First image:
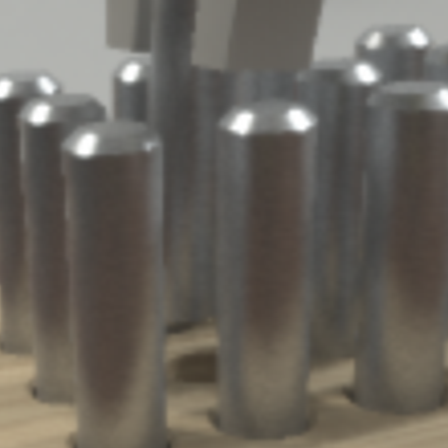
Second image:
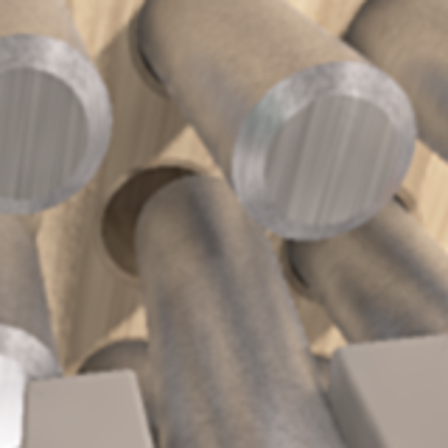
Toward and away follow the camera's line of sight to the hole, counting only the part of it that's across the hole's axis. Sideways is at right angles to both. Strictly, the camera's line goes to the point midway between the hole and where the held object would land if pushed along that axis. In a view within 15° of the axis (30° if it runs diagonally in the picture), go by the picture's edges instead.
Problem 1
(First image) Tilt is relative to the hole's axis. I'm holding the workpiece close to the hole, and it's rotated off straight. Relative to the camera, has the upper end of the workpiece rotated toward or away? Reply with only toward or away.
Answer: toward
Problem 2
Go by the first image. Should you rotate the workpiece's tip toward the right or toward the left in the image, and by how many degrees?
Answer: Toward the right, 3°
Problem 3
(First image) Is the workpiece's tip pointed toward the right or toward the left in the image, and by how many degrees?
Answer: Toward the left, 3°
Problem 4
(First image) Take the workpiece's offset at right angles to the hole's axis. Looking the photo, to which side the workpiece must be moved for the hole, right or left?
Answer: Right
